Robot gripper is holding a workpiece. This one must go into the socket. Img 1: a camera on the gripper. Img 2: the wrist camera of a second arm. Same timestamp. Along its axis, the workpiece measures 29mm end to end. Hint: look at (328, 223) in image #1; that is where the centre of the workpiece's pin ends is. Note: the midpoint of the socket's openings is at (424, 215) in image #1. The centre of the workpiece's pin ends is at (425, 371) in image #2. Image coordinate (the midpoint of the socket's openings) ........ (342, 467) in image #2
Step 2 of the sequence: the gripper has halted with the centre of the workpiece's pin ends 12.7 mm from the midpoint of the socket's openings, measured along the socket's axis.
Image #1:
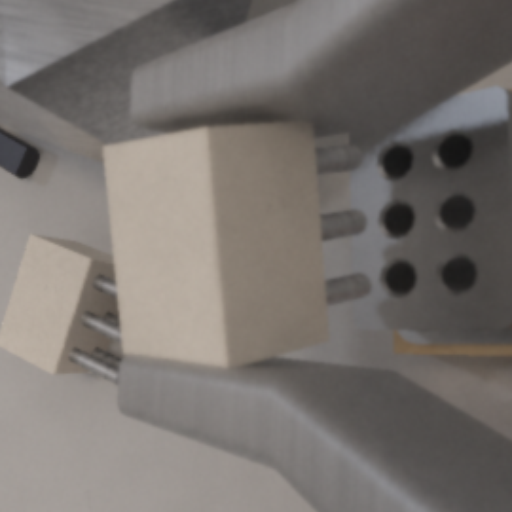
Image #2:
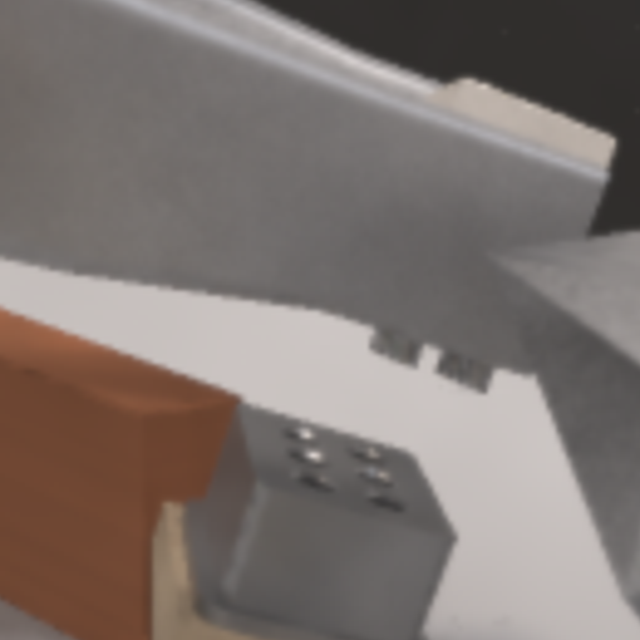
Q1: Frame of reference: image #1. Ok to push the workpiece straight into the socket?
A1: No. Tilt the workpiece's rear end 11° toward the top of the picture, pivoting on its tip. Roll it 4° anticlockwise, as seen from its rear end. Shift the workpiece 2.6 mm toward the top of the picture and 5.0 mm toward the viewer. Then slide it straight in.
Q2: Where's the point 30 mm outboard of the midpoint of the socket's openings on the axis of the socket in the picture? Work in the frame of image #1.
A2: (273, 193)
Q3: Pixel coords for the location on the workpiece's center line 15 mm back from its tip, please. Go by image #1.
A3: (247, 236)
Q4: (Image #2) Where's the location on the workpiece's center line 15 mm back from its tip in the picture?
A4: (471, 240)
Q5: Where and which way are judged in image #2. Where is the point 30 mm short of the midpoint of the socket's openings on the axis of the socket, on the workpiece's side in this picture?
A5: (434, 206)
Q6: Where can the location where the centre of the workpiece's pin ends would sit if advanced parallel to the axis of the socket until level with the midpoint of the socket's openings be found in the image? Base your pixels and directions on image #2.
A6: (387, 476)
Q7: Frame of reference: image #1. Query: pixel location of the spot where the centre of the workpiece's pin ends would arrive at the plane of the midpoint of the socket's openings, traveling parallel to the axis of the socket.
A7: (386, 230)
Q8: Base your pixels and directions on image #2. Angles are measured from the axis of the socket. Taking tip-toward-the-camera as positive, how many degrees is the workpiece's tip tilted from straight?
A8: 11 degrees
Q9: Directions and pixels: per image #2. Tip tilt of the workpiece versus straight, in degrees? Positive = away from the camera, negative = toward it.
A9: -11°
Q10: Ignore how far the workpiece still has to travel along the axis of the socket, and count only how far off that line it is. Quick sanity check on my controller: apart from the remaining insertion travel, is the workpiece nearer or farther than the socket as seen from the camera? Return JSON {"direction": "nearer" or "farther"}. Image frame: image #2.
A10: {"direction": "farther"}
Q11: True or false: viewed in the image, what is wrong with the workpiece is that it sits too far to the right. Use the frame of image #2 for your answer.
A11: True
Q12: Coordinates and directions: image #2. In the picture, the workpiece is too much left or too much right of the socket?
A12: Too much right
